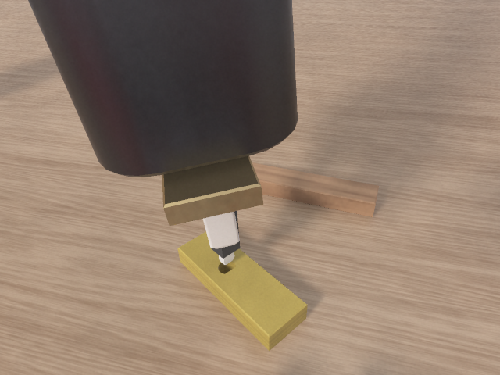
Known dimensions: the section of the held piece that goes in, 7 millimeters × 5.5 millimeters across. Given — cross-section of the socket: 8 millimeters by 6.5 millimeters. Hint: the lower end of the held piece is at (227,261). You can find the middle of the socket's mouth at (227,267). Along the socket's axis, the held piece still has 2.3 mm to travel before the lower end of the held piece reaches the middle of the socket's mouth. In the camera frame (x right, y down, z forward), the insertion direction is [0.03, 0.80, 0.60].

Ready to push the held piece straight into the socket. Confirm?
Not yet. Tilt the held piece's back end 2.3 deg closer to the camera, pivoting on its lower end. Move the held piece 1 mm closer to the camera. Then guide it straight in.
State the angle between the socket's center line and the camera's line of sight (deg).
41.8
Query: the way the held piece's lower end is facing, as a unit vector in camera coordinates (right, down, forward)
[0.05, 0.82, 0.57]
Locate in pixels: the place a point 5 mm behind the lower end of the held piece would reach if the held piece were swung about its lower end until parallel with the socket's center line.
(226,253)
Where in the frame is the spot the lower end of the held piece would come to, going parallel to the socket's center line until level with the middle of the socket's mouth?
(227,264)
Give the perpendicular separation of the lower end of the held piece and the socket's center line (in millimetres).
1
